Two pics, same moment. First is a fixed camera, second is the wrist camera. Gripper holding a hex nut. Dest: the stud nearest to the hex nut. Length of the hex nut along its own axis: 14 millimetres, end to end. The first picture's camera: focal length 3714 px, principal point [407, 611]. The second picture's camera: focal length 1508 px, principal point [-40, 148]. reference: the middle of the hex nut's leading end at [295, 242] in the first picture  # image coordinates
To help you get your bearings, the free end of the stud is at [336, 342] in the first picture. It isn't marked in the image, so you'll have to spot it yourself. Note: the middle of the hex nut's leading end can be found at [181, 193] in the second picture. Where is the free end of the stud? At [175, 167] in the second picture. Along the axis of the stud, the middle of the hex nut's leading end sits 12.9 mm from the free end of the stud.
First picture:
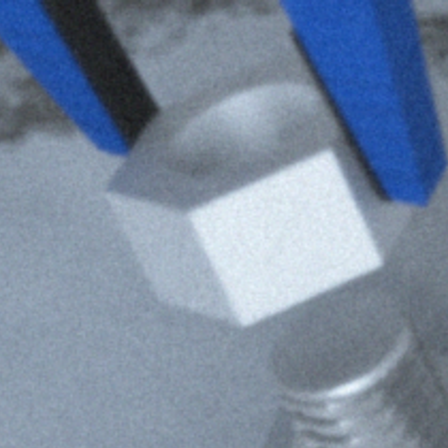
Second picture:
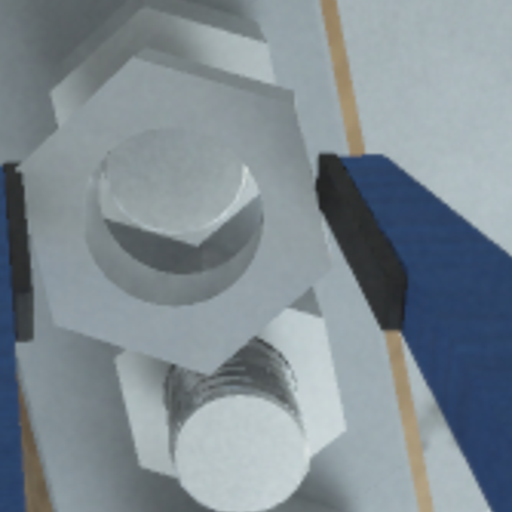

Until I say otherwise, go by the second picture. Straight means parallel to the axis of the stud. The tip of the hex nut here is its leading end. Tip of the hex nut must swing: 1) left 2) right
1
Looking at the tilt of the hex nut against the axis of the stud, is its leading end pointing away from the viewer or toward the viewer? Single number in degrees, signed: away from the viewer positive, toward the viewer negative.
+9
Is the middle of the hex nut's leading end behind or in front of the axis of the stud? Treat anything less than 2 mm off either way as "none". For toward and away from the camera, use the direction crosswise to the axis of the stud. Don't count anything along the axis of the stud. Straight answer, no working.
none
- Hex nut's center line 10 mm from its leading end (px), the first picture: [256, 159]
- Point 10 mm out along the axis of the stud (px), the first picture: [300, 271]
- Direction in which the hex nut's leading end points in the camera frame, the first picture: [0.37, 0.77, 0.52]
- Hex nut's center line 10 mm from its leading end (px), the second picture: [174, 210]
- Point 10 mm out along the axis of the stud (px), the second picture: [179, 195]
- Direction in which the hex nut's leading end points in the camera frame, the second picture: [0.21, -0.13, 0.97]
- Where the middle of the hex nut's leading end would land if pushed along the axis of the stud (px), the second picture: [176, 157]
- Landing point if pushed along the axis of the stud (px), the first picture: [342, 334]
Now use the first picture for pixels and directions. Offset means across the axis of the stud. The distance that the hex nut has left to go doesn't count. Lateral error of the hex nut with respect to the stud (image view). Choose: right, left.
Right
